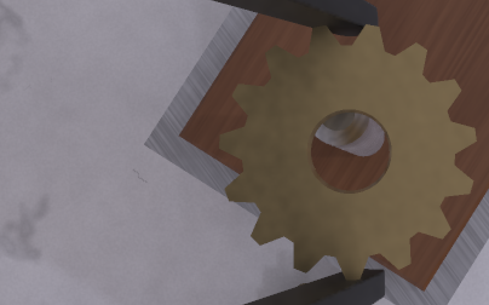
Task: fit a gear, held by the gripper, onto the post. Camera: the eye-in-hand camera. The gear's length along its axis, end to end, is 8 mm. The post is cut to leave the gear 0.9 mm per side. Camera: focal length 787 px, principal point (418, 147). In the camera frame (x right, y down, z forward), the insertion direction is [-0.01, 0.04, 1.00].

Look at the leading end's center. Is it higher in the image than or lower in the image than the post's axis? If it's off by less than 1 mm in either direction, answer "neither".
Lower
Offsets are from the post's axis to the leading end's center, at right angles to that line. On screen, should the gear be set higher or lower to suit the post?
higher
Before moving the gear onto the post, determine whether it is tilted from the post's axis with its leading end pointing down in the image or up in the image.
Up
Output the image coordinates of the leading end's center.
(350, 151)
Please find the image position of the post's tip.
(337, 113)
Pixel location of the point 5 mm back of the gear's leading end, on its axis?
(349, 151)
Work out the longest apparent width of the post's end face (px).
35 px
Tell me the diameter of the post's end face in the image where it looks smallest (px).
35 px
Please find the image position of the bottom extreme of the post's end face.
(336, 130)
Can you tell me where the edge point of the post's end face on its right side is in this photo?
(354, 113)
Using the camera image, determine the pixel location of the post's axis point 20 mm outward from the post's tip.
(320, 98)
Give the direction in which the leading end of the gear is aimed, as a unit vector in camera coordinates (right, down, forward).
[-0.07, 0.01, 1.00]
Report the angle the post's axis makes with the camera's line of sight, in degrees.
7°
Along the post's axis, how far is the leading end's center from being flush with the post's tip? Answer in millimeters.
Unclear from nearly end-on: roughly 0 to 11 mm. A side view would help.
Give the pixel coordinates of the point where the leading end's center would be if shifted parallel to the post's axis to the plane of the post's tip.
(351, 151)
